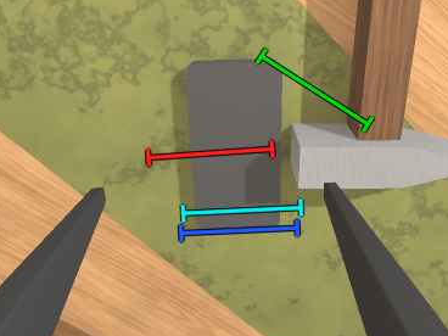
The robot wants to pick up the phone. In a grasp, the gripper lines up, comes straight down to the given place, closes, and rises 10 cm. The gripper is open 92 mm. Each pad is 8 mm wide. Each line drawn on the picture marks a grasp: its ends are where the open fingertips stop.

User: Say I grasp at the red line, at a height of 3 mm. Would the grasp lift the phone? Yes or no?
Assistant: No
